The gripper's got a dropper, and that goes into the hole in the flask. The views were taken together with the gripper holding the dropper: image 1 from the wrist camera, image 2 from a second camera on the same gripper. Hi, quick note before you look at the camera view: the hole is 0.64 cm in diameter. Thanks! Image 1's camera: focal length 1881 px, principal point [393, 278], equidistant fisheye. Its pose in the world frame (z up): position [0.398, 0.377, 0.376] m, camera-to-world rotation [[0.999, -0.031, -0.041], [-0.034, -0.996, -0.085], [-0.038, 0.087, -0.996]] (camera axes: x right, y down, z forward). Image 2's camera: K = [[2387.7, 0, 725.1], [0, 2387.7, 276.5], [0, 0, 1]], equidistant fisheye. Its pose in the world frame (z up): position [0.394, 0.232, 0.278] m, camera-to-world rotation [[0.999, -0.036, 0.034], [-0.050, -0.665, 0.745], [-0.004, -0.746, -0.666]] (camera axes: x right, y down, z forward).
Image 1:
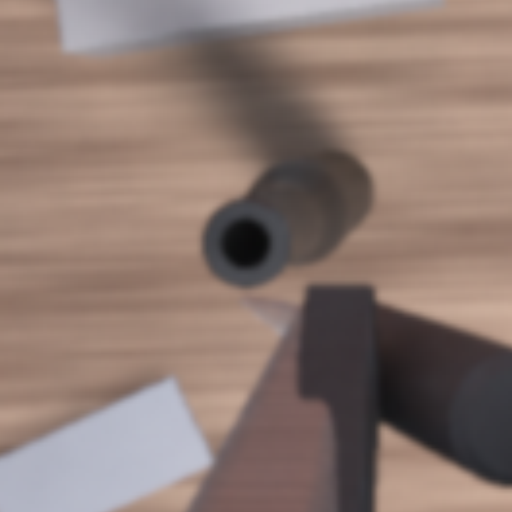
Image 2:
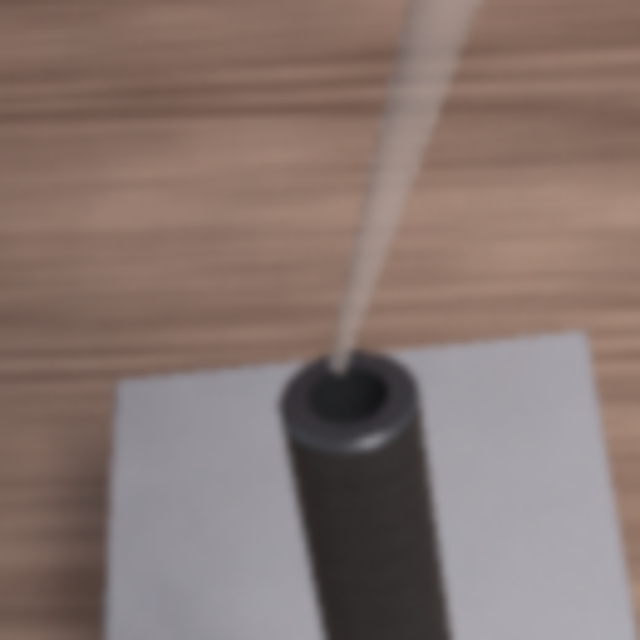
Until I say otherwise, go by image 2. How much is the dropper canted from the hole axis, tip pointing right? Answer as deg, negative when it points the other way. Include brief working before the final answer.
Tip at [336, 365]
30 mm back along its center line: [430, 43]
If it were straight, that would be at [285, 29]
The difference has a component of 141.0 px right
At about 15.45 px/mm, that's 141.0 / 15.45 = 9.1 mm
Its tail end leans asin(9.1 / 30) = 18° that way, so its tip points left
Answer: -18
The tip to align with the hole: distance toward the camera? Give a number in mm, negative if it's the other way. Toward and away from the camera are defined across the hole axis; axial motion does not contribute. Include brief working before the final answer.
Tip at [336, 365], hole at [348, 395]
Gap along the axis ≈ 8.8 mm
Pushed straight in, it lands at [350, 449]
Its miss has a component of 53.9 px toward the camera
Scale that way ≈ 9.23 px/mm
Offset = 53.9 / 9.23 = 5.8 mm
Answer: -5.8
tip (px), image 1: [243, 299]
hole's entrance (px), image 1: [245, 243]
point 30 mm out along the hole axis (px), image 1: [212, 263]
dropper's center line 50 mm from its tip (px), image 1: [351, 347]
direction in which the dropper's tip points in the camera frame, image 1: [-0.27, -0.08, 0.96]
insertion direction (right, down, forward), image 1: [0.04, -0.09, 1.00]
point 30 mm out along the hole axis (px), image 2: [301, 83]
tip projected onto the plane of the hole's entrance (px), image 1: [251, 292]
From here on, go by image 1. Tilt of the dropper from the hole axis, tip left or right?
left
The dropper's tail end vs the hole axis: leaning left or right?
right
